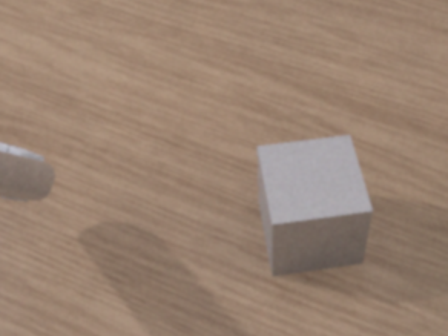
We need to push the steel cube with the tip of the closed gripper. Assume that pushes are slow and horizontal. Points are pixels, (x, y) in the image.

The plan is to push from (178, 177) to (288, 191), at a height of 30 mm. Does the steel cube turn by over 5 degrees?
No
